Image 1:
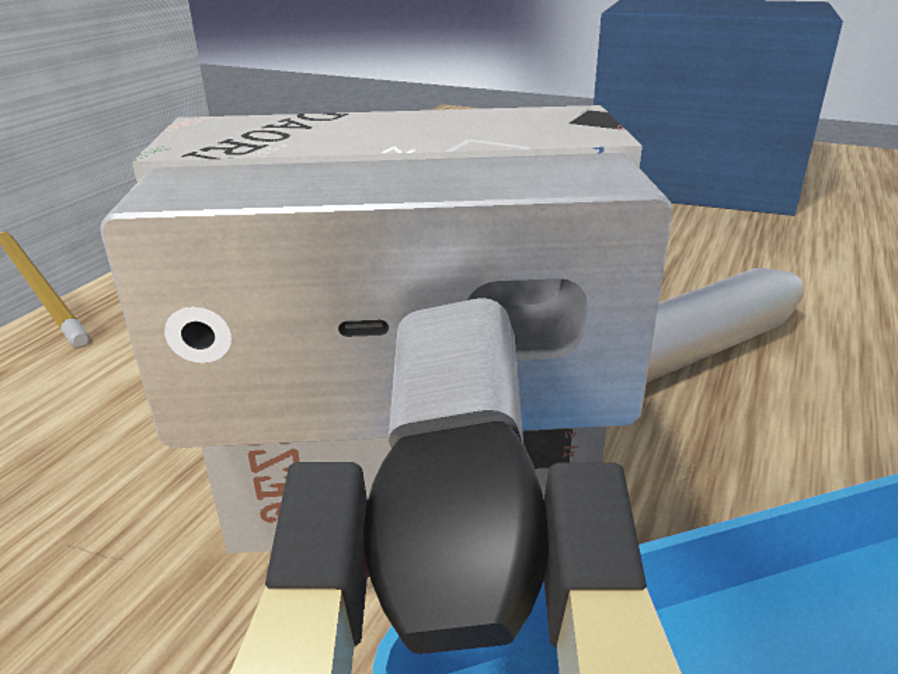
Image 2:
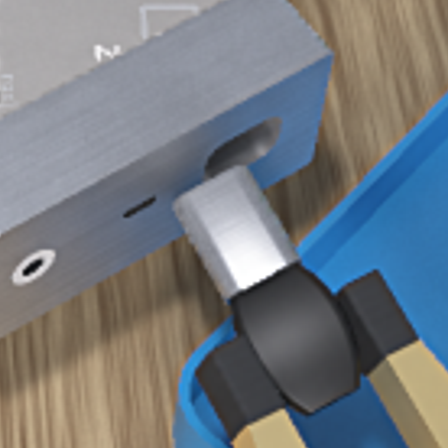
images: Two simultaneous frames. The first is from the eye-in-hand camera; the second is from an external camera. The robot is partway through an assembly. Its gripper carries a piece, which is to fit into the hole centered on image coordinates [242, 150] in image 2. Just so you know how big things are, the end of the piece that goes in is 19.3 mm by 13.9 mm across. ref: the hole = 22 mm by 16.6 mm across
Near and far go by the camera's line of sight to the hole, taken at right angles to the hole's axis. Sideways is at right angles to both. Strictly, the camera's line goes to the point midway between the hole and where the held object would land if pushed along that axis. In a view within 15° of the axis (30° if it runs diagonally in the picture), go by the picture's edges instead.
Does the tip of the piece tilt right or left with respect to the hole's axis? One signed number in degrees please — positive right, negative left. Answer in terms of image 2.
9

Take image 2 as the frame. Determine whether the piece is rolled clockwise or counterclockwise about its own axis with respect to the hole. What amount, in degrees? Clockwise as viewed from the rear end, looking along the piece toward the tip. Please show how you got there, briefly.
Across its tip, its midline runs from (174, 205) to (244, 168)
Matched to the hole, that would run from (175, 202) to (243, 171)
So it's rolled about 15° counterclockwise
Answer: Counterclockwise, 15°

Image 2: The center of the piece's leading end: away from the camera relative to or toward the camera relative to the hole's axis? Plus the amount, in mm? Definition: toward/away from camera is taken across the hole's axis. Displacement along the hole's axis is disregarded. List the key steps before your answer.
Image 2: tip at (209, 186), hole at (242, 150)
Image 1: tip at (456, 332), hole at (525, 321)
Let g be the gap along the axis, d the offset away from image 2's camera, and s the offset to the right in image 2
s ≈ -11.3 mm
In image 2 it looks 1.6 mm out along the axis: 0.92 g + 0.38 d = 1.6
In image 1 it looks -1.8 mm out along the axis: 0.52 g + 0.85 d - 0.1 s = -1.8
Solving: g = 4.2 mm, d = -6.0 mm
Answer: Toward, 6.0 mm

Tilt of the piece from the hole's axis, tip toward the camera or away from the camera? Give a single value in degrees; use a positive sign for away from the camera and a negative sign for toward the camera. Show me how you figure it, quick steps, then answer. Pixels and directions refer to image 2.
If it were straight, the piece would be seen about 68° from end-on
It's seen about 79° from end-on
Its rear end leans 79 - 68 = 11° away from the camera, so its tip points toward the camera
Answer: -11

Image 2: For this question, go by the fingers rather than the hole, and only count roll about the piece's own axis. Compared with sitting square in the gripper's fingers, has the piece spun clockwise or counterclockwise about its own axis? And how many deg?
Counterclockwise, 15°
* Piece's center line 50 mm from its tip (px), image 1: (456, 612)
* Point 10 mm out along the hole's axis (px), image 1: (534, 350)
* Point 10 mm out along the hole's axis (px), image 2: (269, 182)
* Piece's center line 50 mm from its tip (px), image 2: (325, 388)
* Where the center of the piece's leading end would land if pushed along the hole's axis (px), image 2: (198, 173)
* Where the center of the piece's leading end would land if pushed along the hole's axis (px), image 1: (454, 320)
